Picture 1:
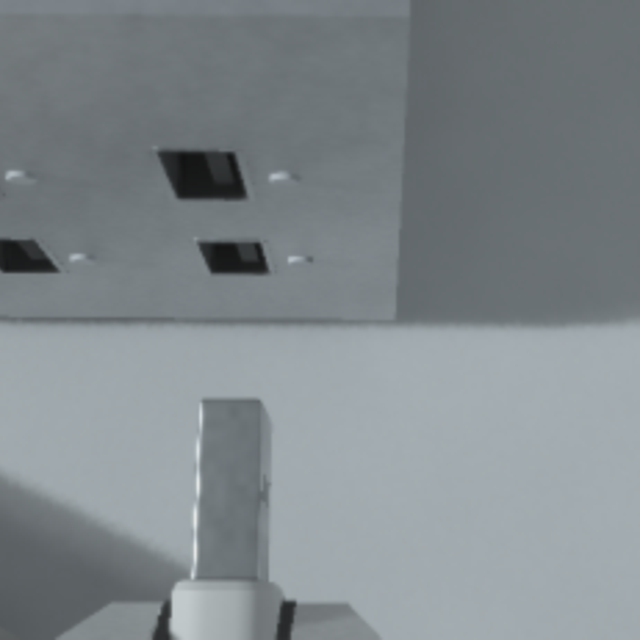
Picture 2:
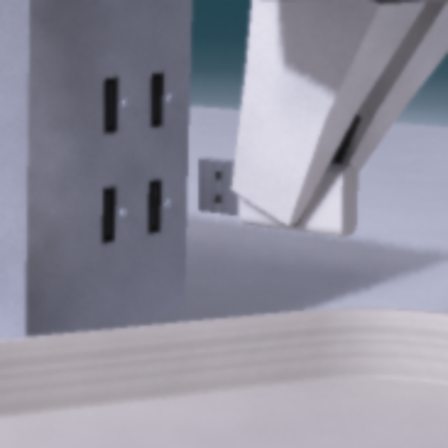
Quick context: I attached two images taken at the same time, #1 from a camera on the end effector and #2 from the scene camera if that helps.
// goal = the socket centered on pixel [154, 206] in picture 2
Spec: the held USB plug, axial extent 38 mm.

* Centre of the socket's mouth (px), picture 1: (234, 258)
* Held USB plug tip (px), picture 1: (237, 410)
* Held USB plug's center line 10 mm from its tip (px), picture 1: (232, 555)
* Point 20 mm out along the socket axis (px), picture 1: (223, 521)
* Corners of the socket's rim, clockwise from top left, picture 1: (195, 240), (260, 240), (270, 274), (211, 274)
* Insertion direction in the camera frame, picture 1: [0.01, -0.92, 0.39]
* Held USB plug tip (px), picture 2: (203, 183)
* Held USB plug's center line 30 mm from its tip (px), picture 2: (316, 197)
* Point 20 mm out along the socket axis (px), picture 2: (226, 216)
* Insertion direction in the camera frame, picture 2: [-0.77, -0.09, 0.63]
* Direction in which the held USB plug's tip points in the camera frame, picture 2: [-0.78, -0.09, 0.62]
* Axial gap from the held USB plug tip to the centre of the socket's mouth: 12.7 mm
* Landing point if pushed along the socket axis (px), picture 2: (158, 178)
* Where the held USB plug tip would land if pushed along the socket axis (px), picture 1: (244, 239)
